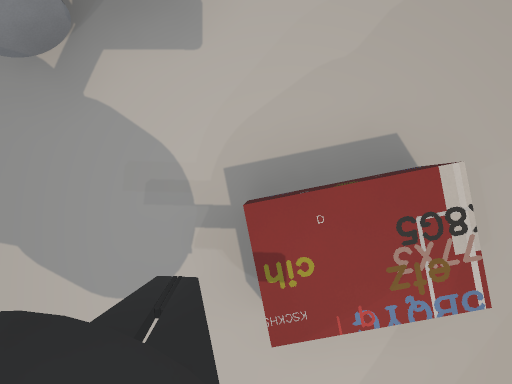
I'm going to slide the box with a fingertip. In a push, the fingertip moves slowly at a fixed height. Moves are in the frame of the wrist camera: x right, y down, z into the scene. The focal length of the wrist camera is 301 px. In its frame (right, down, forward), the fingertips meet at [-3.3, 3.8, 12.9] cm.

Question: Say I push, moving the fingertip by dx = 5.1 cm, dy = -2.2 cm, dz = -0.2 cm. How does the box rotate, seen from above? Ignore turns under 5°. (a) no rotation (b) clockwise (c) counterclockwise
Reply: b
